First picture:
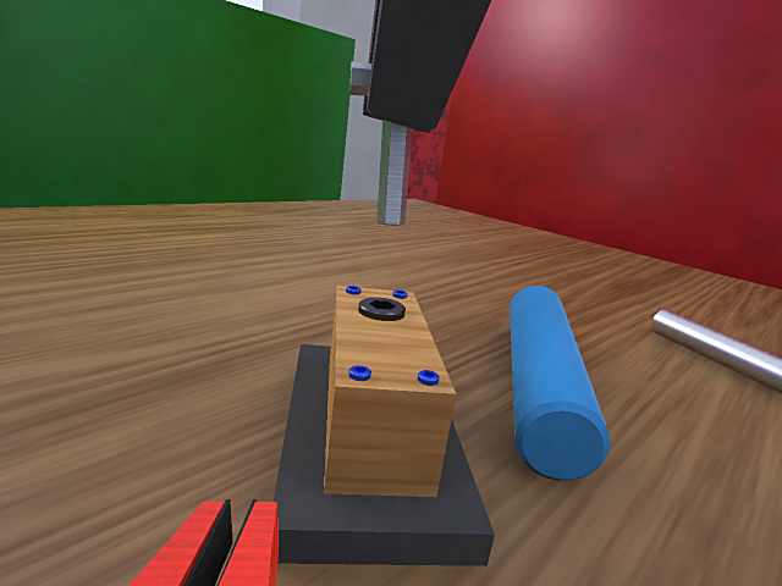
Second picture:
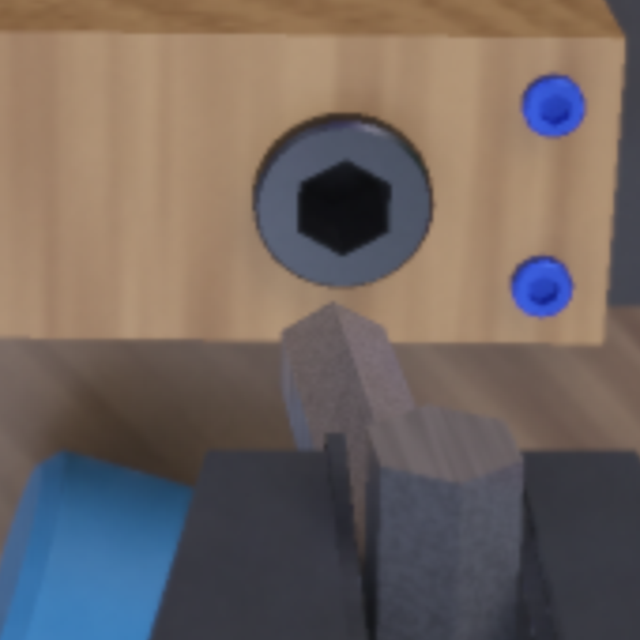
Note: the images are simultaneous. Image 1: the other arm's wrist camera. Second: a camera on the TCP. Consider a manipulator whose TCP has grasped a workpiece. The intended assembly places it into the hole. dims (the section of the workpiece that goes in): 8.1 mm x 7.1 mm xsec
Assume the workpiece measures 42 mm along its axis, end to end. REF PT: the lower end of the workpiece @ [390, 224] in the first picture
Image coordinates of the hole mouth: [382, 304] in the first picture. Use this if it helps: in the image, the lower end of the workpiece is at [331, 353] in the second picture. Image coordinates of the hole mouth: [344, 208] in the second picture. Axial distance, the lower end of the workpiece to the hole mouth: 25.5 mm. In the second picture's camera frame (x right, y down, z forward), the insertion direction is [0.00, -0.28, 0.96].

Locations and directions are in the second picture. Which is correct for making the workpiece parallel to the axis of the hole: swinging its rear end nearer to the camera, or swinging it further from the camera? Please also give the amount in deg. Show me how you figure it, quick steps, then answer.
If it were straight, the workpiece would be seen about 29° from end-on
It's seen about 27° from end-on
Its rear end leans 29 - 27 = 2° nearer to the camera, so its tip points further from the camera
=> Further, 2 degrees
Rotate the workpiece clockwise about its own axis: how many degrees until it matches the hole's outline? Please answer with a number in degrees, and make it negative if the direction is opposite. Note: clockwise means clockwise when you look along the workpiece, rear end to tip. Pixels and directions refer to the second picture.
1
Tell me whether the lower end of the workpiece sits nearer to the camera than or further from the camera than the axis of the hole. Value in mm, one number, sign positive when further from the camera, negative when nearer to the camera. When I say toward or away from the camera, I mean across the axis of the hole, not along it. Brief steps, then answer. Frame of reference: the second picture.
The second picture: tip at [331, 353], hole at [344, 208]
The first picture: tip at [390, 224], hole at [382, 304]
Let g be the gap along the axis, d the offset away from the second picture's camera, and s the offset to the right in the second picture
s ≈ -2.5 mm
In the second picture it looks 9.5 mm out along the axis: 0.42 g + 0.91 d + 0.02 s = 9.5
In the first picture it looks 23.0 mm out along the axis: 0.94 g + 0.1 d + 0.32 s = 23.0
Solving: g = 25.5 mm, d = -1.3 mm
=> -1.3
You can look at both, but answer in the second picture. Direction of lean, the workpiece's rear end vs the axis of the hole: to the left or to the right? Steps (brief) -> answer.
Tip at [331, 353]
30 mm back along its center line: [411, 596]
If it were straight, that would be at [367, 622]
The difference has a component of 46.8 px to the right
At about 18.35 px/mm, that's 46.8 / 18.35 = 2.6 mm
Its rear end leans asin(2.6 / 30) = 5° that way, so its tip points to the left
=> Right
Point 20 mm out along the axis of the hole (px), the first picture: [390, 241]
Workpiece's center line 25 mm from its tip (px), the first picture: [397, 132]
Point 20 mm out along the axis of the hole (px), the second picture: [364, 328]
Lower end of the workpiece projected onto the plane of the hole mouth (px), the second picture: [310, 196]
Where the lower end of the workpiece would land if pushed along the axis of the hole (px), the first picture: [380, 307]
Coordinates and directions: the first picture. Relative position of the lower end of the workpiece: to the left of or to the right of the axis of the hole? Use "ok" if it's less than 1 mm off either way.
ok
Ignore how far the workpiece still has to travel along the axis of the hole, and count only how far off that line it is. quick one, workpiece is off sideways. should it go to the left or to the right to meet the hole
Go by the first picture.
to the right
